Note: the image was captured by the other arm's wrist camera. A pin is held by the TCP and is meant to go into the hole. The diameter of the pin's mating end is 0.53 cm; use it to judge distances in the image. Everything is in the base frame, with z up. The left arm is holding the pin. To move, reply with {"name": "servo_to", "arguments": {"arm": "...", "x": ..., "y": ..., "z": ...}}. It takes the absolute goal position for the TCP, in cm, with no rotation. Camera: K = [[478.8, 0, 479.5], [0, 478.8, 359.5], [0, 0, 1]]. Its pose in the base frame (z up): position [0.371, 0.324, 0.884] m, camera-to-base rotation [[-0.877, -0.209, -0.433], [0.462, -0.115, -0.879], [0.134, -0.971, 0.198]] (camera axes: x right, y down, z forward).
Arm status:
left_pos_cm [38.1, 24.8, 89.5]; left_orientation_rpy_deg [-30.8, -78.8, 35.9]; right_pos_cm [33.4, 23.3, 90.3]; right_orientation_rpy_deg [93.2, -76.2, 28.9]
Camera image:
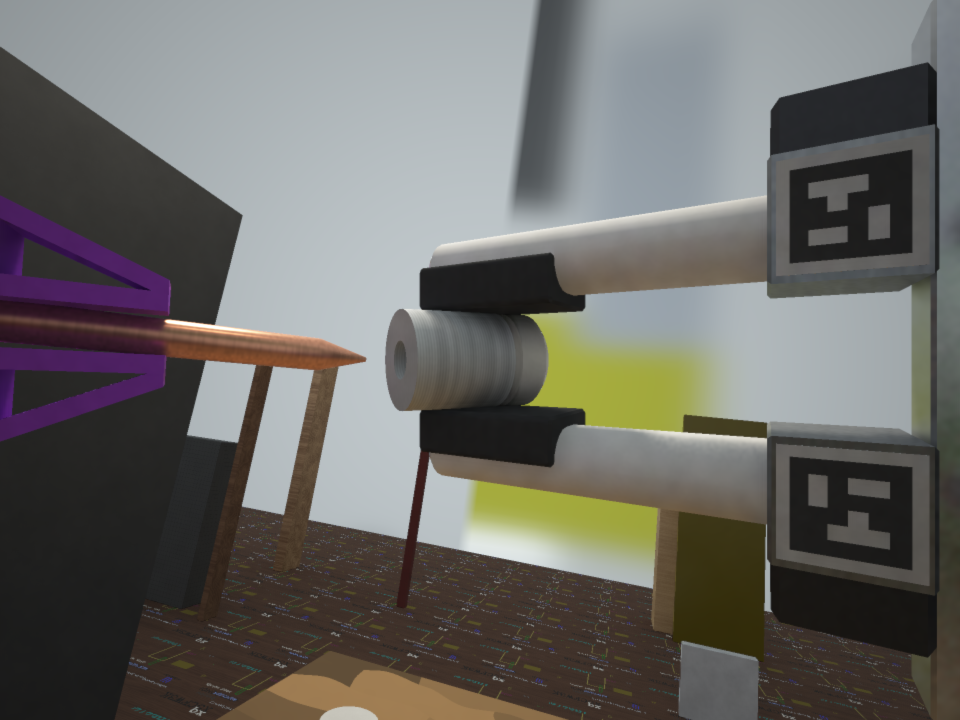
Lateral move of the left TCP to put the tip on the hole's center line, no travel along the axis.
{"name": "servo_to", "arguments": {"arm": "left", "x": 38.1, "y": 24.5, "z": 89.5}}
